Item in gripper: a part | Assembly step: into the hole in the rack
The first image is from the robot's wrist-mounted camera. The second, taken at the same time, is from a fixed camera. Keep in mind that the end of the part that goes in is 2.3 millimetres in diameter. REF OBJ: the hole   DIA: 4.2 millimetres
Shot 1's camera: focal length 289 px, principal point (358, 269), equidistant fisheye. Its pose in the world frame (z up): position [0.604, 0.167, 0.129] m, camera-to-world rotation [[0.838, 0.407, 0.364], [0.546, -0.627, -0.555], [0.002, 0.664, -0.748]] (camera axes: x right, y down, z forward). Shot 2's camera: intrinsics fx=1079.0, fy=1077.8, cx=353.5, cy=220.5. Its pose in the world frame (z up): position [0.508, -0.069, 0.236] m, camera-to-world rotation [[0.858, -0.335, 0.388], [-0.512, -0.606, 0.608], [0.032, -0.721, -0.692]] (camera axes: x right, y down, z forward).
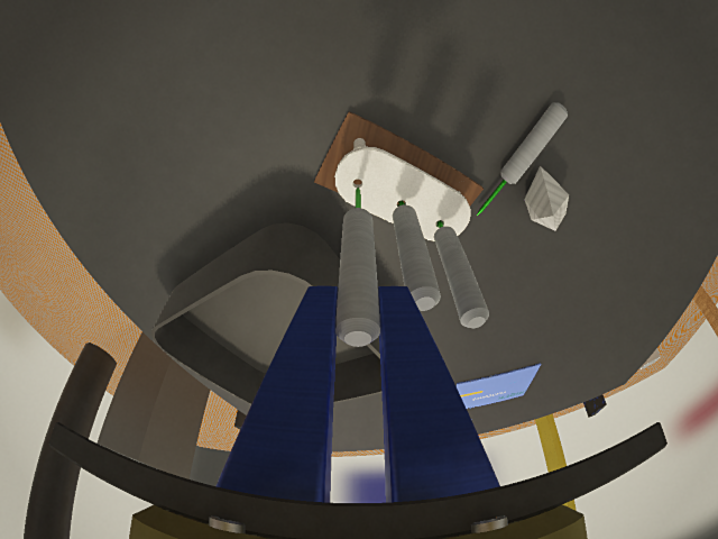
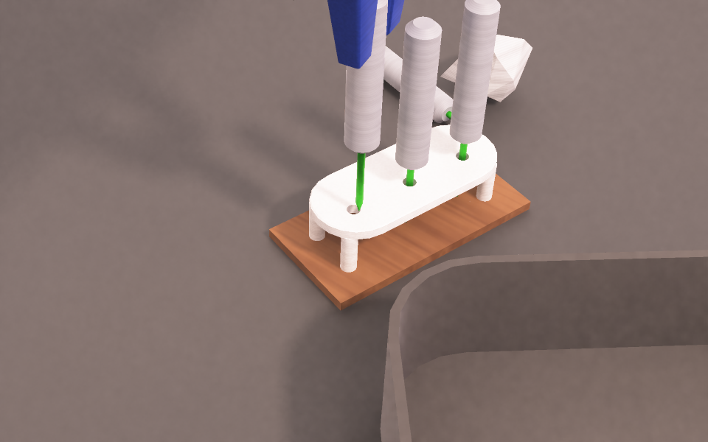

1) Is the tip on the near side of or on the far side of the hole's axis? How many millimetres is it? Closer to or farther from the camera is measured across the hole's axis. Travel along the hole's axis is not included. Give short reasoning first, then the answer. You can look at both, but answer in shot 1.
Shot 1: tip at (358, 187), hole at (357, 183)
Shot 2: tip at (359, 210), hole at (353, 209)
Let g be the gap along the axis, d the offset away from shot 1's camera, and s the offset to the right in shot 1
s ≈ 0.1 mm
In shot 1 it looks 1.6 mm out along the axis: 0.42 g + 0.91 d = 1.6
In shot 2 it looks -0.3 mm out along the axis: 0.73 g - 0.29 d + 0.62 s = -0.3
Solving: g = 0.2 mm, d = 1.7 mm
So: Far side, 1.7 mm

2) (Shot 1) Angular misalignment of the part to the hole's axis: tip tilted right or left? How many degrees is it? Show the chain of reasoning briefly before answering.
Tip at (358, 187)
50 mm back along its center line: (357, 267)
If it were straight, that would be at (358, 267)
The difference has a component of 0.0 px left
At about 3.7 px/mm, that's 0.0 / 3.7 = 0.0 mm
Its tail end leans asin(0.0 / 50) = 0° that way
So: 0°

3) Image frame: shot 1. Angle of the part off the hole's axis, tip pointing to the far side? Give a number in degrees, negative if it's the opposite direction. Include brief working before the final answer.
If it were straight, the part would be seen about 25° from end-on
It's seen about 25° from end-on
Its tail end leans 25 - 25 = 0°
So: 0
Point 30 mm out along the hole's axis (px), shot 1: (357, 222)
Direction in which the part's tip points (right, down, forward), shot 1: [0.00, -0.66, 0.75]
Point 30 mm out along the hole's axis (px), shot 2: (357, 129)
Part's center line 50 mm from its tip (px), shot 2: (365, 70)
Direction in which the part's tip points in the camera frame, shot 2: [-0.03, 0.72, 0.69]
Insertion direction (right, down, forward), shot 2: [-0.03, 0.72, 0.69]
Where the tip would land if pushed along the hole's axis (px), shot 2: (359, 211)
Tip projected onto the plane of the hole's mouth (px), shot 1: (358, 187)
